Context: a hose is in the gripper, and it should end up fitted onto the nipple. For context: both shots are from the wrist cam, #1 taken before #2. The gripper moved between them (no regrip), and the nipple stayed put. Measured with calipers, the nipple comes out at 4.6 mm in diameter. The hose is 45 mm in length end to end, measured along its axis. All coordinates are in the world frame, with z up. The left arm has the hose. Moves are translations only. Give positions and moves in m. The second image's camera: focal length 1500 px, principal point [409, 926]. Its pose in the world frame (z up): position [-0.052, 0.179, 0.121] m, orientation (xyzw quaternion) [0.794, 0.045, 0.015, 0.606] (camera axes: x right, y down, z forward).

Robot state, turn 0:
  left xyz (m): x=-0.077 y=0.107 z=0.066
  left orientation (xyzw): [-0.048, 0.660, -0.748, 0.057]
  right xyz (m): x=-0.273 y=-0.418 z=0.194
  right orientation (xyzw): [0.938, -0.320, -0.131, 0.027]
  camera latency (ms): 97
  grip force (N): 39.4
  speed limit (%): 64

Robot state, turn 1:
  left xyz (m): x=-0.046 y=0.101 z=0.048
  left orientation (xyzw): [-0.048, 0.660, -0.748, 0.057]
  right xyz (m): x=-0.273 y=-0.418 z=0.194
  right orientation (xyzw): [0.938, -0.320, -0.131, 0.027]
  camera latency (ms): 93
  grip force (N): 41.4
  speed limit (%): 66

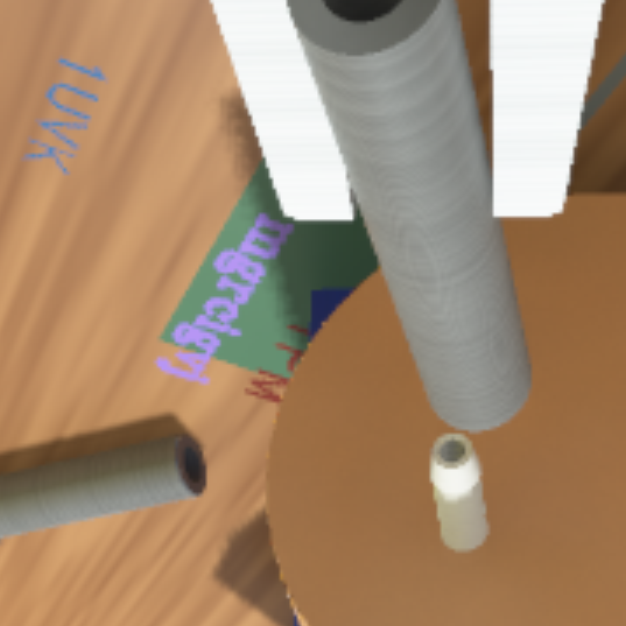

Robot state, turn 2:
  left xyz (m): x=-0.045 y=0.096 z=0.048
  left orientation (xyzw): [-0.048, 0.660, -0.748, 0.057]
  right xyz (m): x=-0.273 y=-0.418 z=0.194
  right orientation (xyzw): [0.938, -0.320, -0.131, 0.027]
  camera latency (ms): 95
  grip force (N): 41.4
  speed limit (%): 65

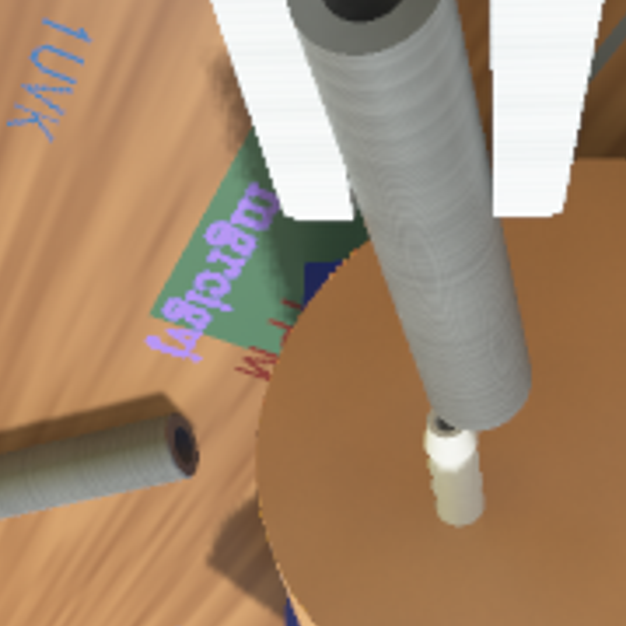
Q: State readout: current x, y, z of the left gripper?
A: x=-0.045 y=0.096 z=0.048
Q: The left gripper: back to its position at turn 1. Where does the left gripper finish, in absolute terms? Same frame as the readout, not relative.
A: x=-0.046 y=0.101 z=0.048
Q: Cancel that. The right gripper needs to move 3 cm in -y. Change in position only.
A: x=0.000 y=-0.030 z=0.000
